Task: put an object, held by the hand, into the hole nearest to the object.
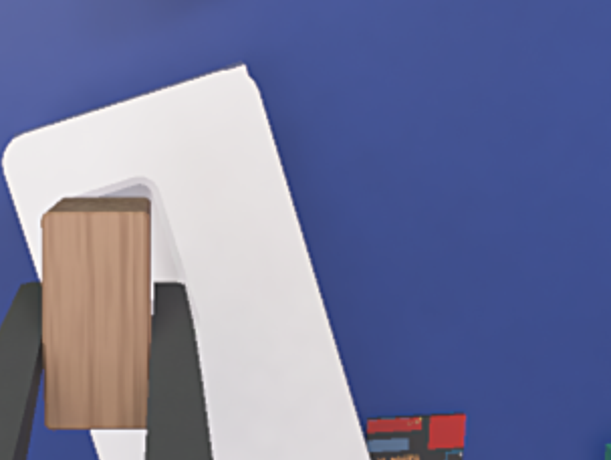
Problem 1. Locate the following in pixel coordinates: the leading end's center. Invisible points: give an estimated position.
(105, 290)
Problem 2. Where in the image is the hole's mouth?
(131, 269)
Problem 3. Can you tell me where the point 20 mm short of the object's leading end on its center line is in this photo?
(100, 307)
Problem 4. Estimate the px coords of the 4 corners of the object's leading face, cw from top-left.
(61, 199), (148, 199), (149, 379), (64, 379)
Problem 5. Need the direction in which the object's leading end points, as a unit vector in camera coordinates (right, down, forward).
[-0.02, -0.14, 0.99]
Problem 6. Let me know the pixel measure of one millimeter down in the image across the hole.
4.0
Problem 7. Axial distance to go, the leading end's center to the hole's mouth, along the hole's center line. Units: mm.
Hard to tell from nearly end-on: about 54 to 83 mm. A look from the side would settle it.
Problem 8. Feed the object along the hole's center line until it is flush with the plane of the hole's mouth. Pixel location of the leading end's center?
(124, 253)
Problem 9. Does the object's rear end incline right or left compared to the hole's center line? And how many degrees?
1° right
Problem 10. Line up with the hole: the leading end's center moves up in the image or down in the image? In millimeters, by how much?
4.1 mm down
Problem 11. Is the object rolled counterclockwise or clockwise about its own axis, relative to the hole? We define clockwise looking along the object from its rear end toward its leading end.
clockwise
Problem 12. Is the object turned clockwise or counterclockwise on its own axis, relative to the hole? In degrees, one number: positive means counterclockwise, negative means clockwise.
-17
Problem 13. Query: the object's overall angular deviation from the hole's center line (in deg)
2
